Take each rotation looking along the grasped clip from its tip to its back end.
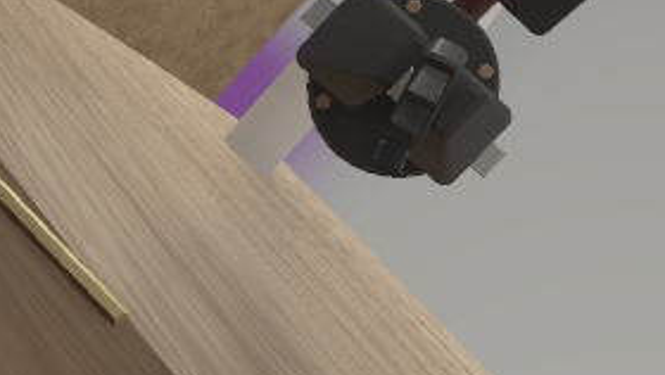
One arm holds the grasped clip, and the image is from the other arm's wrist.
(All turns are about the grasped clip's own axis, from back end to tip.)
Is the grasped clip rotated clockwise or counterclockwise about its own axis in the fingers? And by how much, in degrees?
Counterclockwise, 16°
